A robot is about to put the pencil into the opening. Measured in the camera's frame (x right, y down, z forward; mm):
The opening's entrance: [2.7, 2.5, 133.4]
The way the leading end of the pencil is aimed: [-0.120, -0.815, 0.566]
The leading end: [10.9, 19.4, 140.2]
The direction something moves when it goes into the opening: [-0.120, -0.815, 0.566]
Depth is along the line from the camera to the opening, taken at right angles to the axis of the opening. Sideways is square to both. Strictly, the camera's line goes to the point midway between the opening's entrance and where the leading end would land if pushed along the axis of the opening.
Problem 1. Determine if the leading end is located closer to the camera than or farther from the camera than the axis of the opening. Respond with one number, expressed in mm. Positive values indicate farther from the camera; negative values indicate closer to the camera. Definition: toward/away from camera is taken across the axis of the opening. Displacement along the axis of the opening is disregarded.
15.9
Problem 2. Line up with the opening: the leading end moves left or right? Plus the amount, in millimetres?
5.0 mm left
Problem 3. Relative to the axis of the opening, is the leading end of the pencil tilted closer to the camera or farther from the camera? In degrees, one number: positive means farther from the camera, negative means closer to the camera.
0
